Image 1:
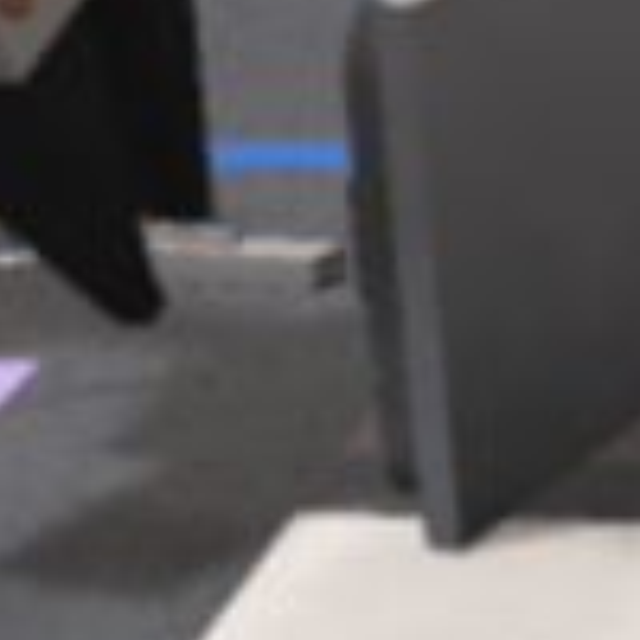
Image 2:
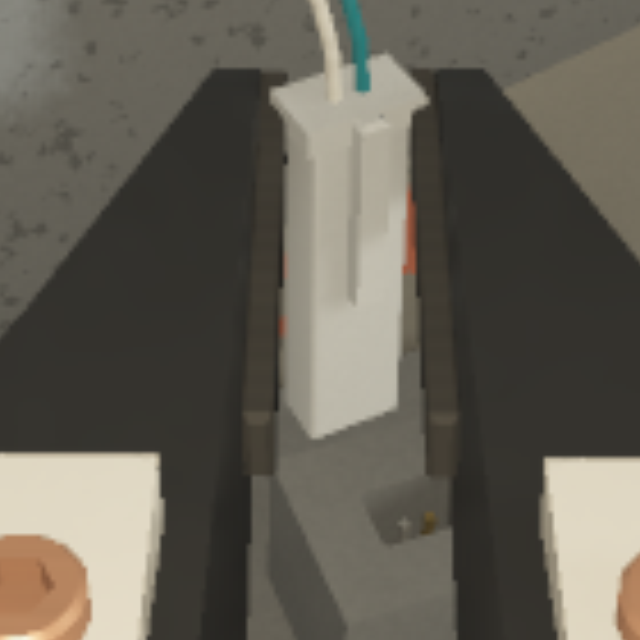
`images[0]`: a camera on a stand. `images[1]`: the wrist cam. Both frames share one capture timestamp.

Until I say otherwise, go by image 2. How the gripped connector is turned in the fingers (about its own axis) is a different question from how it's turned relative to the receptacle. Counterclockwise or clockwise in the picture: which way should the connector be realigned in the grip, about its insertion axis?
clockwise
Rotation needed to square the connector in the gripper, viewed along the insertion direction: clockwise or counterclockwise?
Clockwise
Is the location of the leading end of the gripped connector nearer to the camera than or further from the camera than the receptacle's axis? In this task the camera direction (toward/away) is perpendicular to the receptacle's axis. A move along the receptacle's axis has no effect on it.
further
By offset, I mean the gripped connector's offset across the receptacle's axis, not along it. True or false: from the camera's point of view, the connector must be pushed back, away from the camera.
False
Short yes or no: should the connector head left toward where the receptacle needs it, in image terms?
No
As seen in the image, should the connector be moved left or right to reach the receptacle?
Right
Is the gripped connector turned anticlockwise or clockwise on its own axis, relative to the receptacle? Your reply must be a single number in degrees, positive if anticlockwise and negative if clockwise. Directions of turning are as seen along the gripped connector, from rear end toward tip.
6.3
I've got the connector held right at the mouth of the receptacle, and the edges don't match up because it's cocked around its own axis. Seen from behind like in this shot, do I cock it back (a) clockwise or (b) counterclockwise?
a
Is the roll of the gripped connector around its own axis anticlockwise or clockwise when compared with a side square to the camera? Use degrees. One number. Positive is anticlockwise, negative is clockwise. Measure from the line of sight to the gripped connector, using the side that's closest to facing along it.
29.8
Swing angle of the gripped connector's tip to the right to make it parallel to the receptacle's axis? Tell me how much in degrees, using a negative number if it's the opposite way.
-1.3
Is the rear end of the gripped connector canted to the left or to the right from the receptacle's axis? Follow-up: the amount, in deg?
1.3° left
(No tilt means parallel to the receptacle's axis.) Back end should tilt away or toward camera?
toward
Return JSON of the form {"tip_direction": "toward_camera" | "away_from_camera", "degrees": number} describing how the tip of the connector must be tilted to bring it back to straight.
{"tip_direction": "away_from_camera", "degrees": 2.5}
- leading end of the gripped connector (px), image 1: (331, 269)
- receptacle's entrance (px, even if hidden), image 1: (389, 218)
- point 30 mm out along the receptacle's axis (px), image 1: (176, 192)
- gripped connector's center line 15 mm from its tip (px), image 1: (225, 261)
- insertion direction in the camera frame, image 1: [0.91, 0.16, -0.37]
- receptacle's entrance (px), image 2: (418, 506)
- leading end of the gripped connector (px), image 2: (340, 404)
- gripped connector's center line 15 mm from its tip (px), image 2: (344, 249)
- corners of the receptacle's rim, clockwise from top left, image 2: (357, 494), (450, 466), (479, 518), (384, 547)
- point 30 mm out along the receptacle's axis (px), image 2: (447, 205)
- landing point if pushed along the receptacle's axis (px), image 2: (337, 460)
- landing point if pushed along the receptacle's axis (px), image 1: (376, 275)
